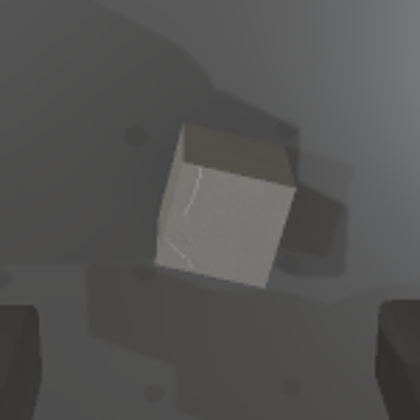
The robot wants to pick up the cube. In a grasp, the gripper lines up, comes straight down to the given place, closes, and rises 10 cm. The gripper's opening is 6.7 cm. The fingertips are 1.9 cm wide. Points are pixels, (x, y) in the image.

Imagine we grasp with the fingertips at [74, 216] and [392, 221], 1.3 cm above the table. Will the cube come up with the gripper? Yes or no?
Yes
